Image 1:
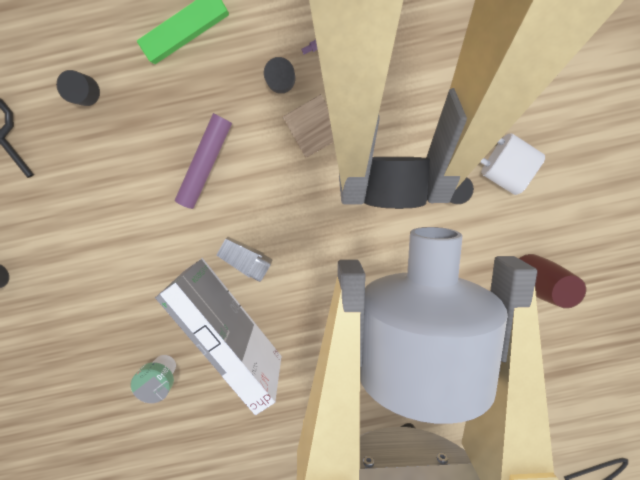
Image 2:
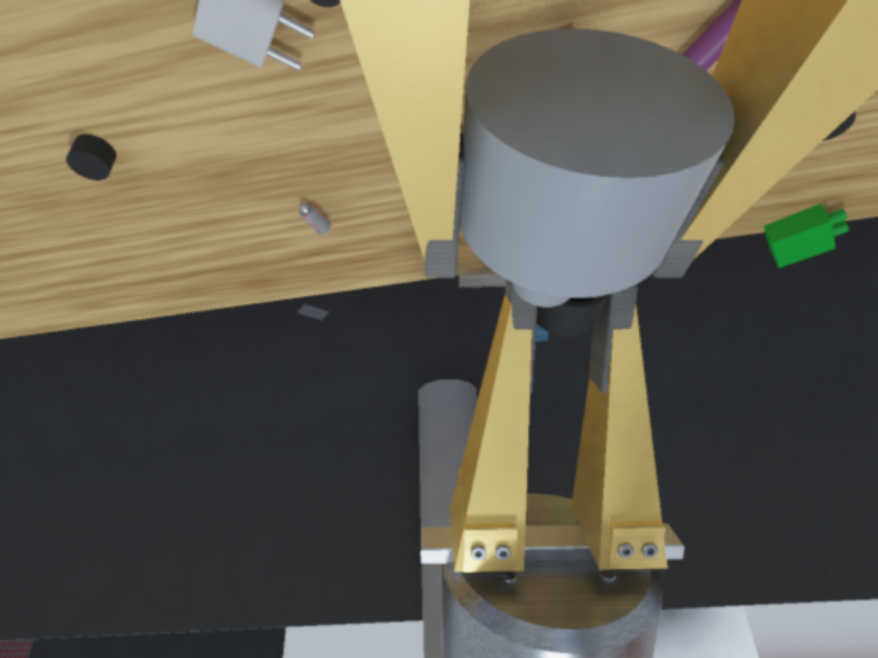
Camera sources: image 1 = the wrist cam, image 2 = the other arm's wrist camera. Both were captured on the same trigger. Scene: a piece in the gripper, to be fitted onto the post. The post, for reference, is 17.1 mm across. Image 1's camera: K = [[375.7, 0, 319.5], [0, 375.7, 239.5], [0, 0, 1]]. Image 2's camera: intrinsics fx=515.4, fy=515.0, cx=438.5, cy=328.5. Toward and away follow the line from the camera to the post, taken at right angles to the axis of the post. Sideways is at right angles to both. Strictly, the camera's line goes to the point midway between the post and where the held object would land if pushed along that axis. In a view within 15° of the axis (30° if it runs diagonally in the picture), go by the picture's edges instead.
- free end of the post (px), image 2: [542, 283]
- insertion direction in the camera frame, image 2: [0.02, -0.57, -0.82]
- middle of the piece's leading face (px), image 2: [574, 278]
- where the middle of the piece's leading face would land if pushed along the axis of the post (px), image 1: [392, 226]
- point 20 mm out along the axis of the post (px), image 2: [530, 324]
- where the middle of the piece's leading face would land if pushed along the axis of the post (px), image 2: [581, 258]
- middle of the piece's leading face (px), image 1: [394, 202]
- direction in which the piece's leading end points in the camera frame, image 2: [0.02, -0.57, -0.82]
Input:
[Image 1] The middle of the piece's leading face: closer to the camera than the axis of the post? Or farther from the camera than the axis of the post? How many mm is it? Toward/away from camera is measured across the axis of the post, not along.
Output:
5.2 mm farther
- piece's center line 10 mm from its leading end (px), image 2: [566, 298]
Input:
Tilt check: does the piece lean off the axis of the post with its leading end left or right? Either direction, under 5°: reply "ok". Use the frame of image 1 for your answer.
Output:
ok
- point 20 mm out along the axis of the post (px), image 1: [440, 173]
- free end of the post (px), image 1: [435, 232]
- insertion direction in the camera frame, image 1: [0.01, 0.96, 0.28]
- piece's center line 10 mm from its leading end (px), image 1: [395, 174]
